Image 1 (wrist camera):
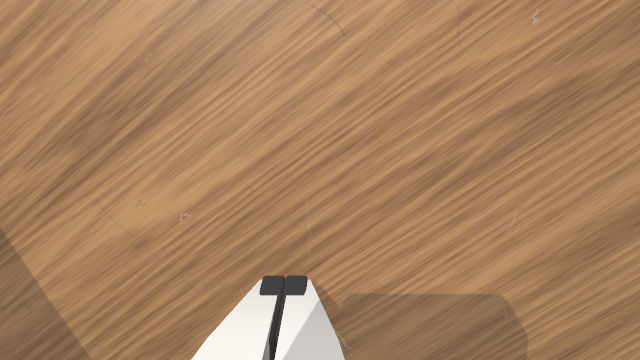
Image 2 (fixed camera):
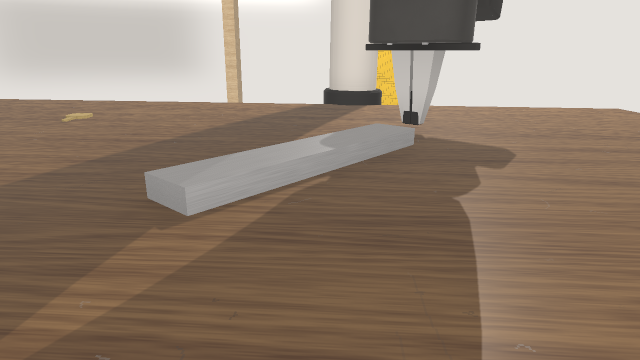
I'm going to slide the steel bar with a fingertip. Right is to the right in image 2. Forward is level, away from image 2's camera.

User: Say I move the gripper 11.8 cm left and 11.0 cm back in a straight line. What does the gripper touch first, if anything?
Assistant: The steel bar
